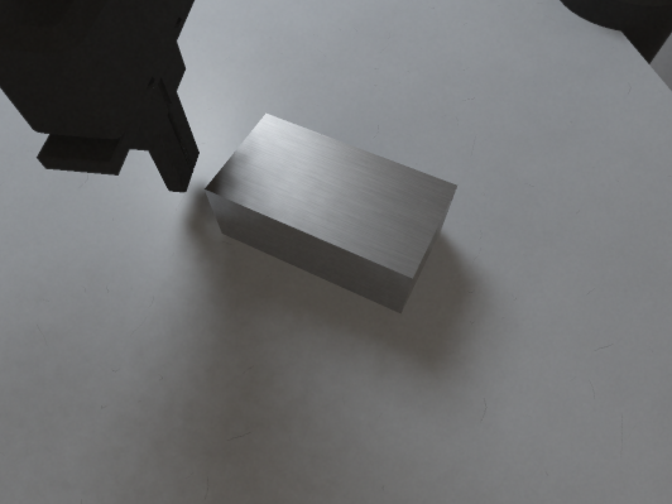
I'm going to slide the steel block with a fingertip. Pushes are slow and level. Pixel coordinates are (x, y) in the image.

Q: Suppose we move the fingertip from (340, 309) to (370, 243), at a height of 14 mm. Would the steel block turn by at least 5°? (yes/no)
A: yes
